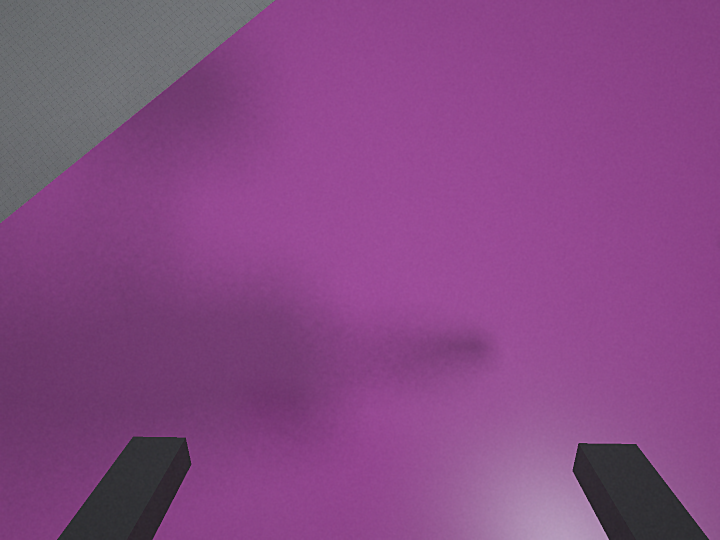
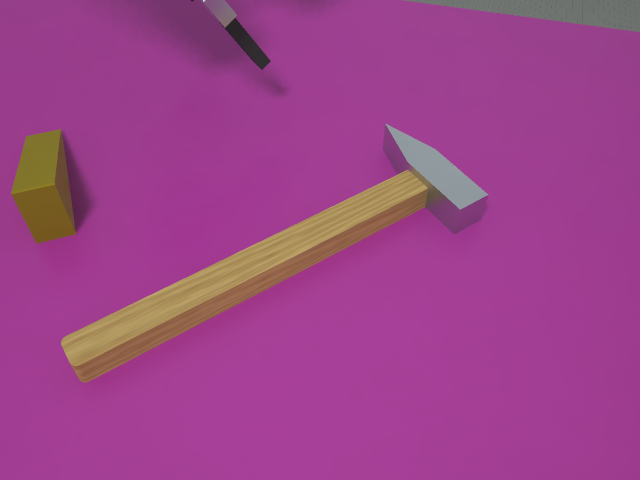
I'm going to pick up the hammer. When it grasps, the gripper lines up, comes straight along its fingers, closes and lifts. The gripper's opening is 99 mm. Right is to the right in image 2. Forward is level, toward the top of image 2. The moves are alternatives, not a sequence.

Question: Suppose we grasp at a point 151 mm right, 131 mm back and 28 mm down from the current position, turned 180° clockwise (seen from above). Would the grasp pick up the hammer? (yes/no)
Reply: no

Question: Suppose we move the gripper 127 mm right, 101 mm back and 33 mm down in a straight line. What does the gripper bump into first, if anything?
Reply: The hammer

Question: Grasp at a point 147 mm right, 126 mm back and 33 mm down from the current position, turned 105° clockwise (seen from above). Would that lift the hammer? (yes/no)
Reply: yes

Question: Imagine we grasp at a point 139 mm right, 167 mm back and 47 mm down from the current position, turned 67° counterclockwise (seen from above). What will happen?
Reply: A finger hits the hammer on the way in.

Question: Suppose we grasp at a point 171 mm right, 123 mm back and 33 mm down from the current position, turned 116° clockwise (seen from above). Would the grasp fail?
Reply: No.

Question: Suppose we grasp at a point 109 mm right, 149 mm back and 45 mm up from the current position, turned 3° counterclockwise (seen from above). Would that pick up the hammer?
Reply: No
